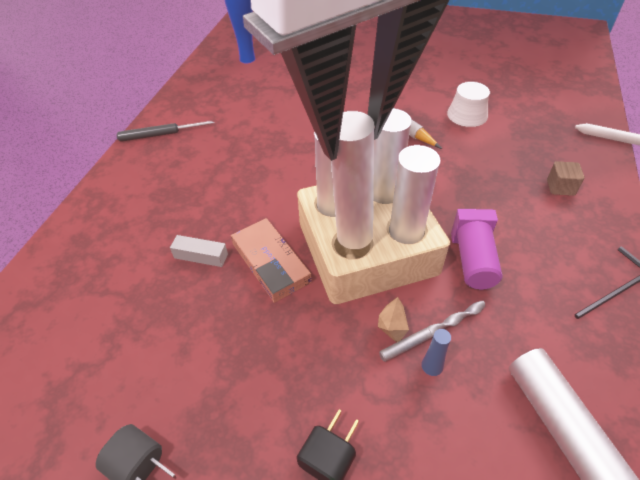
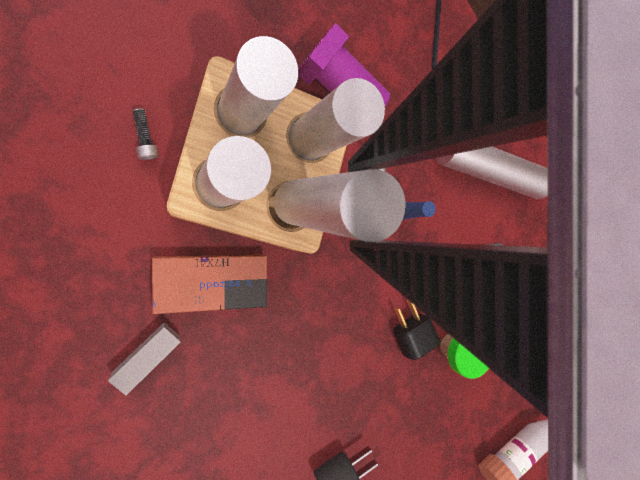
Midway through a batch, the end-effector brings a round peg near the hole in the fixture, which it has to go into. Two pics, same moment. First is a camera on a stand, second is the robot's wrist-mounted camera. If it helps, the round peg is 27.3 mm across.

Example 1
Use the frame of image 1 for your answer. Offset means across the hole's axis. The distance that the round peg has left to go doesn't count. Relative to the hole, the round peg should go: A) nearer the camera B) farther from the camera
A
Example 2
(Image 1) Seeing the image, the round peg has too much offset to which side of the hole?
The right
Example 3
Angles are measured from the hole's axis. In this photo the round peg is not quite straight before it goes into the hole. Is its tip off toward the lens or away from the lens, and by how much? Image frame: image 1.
Away from the lens, 2°
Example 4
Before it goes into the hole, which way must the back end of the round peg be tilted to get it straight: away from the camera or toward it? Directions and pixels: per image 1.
The back end must be tilted 2° away from the camera.
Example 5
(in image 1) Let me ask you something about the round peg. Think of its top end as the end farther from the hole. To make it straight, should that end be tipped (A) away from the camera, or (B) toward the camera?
A
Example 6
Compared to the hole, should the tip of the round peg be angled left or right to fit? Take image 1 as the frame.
Left.
